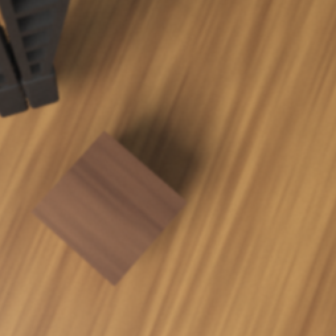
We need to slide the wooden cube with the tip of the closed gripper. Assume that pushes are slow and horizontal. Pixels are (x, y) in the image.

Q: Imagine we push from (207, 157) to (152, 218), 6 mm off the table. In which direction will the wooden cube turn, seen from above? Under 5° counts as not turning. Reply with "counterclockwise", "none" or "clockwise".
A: clockwise
